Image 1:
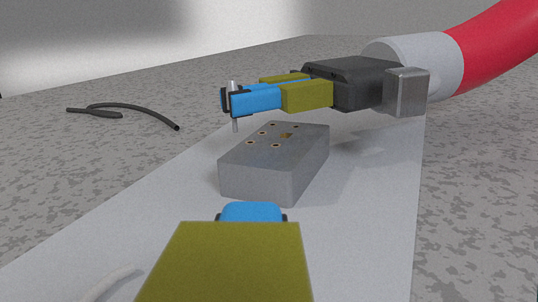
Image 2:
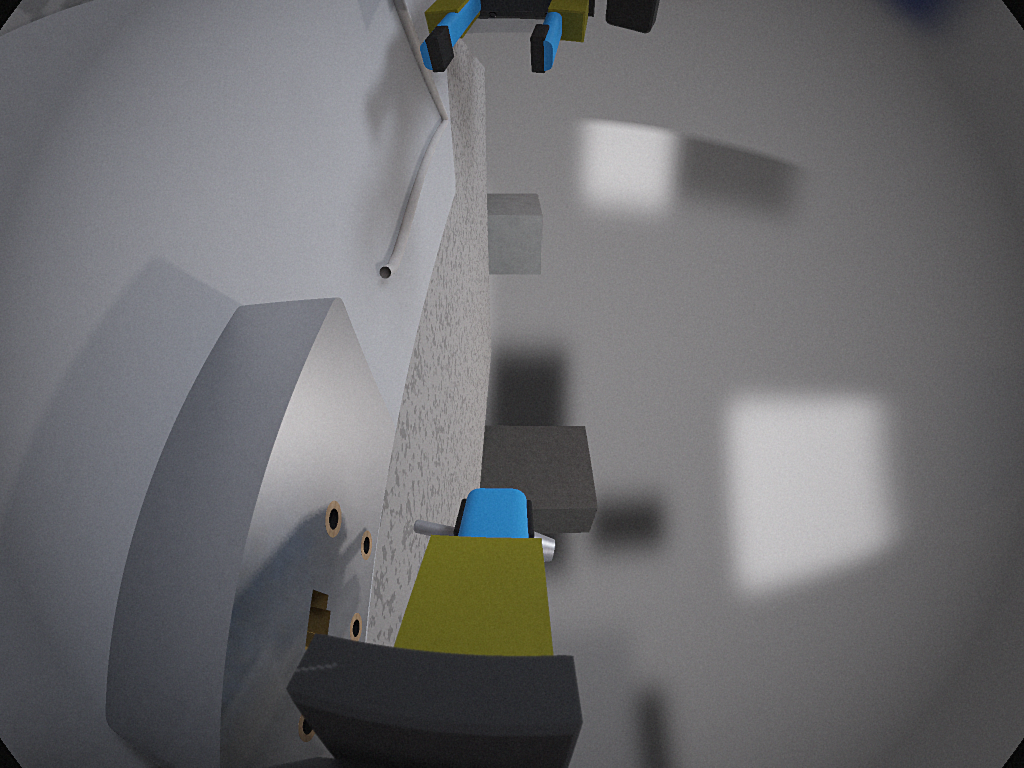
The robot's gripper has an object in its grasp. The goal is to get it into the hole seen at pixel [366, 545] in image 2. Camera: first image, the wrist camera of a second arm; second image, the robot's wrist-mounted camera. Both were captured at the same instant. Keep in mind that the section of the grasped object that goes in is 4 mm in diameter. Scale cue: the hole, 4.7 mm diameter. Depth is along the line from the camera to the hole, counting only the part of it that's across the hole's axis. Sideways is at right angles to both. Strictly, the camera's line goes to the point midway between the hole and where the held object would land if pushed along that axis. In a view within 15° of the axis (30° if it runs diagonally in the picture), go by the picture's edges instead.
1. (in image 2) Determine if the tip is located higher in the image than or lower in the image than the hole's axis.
Higher
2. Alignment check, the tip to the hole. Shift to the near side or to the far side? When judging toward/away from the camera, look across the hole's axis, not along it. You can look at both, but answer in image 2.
Near side
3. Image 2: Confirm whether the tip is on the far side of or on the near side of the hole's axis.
Far side
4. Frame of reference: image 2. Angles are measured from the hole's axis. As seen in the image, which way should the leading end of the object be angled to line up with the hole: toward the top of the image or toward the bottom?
bottom
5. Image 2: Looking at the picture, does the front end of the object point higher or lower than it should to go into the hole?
higher
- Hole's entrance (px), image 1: (250, 142)
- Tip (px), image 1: (235, 132)
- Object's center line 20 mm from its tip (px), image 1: (233, 106)
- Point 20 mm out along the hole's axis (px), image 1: (248, 118)
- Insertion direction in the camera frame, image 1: [0.05, 0.92, 0.38]
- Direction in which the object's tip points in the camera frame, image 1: [0.05, 0.97, 0.24]
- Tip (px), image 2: (414, 525)
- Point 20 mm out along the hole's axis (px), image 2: (440, 552)
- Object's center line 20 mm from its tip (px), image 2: (484, 539)
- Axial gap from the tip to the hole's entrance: 11 mm
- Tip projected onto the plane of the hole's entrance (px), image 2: (379, 522)
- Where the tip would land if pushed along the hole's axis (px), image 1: (236, 145)
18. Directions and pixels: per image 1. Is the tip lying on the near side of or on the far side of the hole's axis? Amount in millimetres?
Near side, 4 mm
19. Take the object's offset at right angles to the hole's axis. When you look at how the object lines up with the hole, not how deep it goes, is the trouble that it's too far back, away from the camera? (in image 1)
No
